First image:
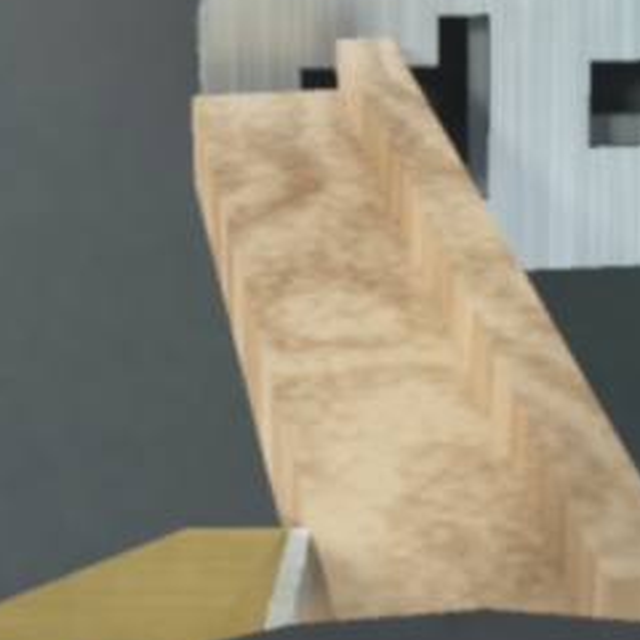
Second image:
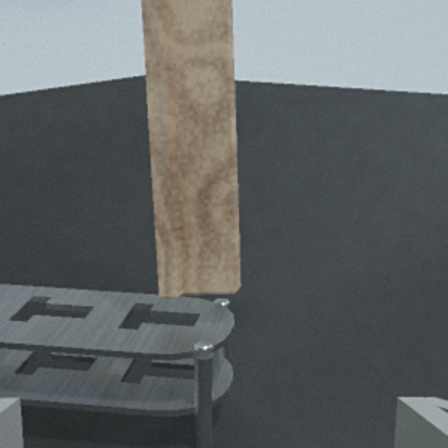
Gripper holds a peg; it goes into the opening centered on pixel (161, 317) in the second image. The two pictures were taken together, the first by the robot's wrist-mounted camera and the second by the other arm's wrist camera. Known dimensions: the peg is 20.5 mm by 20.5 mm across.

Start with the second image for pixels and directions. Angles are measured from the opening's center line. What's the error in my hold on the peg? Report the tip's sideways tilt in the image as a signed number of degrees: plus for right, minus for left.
3°
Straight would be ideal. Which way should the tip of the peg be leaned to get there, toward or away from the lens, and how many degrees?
Away from the lens, 9°
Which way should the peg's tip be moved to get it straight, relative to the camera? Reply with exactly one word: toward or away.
away
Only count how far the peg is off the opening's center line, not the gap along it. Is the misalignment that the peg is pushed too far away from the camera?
No
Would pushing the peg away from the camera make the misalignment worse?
No
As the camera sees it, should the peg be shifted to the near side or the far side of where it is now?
the far side
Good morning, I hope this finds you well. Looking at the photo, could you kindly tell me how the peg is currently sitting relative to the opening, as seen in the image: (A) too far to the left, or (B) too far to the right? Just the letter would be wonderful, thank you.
B
